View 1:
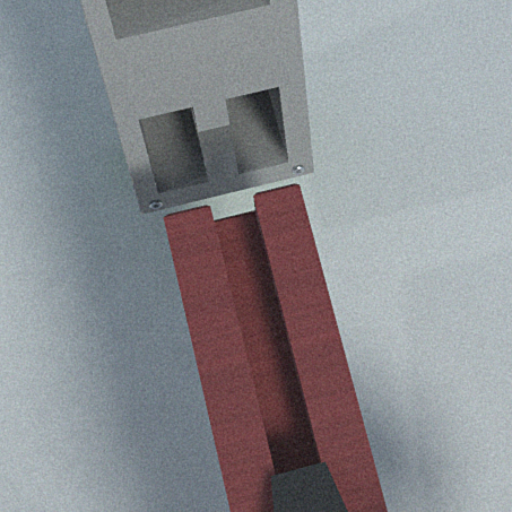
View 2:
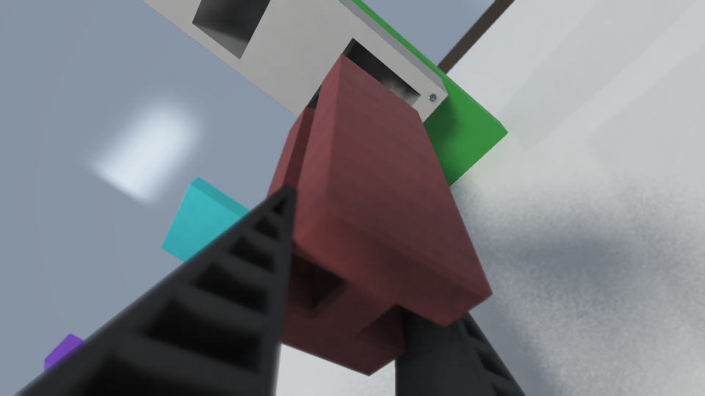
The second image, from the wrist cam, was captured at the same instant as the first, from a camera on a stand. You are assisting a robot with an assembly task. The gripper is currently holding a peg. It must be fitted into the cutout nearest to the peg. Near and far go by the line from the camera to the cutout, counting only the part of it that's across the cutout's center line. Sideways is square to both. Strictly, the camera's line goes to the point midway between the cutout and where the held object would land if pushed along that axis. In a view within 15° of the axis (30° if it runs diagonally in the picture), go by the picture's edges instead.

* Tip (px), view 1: (234, 221)
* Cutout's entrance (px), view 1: (216, 141)
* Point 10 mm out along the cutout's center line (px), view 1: (223, 167)
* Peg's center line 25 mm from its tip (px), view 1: (253, 297)
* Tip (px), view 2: (352, 119)
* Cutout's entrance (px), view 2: (361, 102)
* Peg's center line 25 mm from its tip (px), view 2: (352, 145)
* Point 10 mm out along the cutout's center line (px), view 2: (358, 106)
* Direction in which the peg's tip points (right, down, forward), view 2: [0.00, -0.59, 0.81]
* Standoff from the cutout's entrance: 29.8 mm
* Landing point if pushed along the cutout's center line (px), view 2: (360, 103)
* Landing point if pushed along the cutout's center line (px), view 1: (214, 142)

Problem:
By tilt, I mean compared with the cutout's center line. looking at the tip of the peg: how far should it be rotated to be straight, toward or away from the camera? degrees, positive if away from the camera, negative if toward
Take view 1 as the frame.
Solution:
+10°

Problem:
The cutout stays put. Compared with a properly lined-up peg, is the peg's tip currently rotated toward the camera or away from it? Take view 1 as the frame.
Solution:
The tip is rotated 10° toward the camera.

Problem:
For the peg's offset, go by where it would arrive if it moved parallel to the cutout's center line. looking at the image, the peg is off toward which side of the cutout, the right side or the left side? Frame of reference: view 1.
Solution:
the left side

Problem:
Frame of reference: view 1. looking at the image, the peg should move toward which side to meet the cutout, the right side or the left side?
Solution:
the right side

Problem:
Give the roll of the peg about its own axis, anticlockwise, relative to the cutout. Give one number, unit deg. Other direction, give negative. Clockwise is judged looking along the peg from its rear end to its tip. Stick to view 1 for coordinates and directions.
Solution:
0
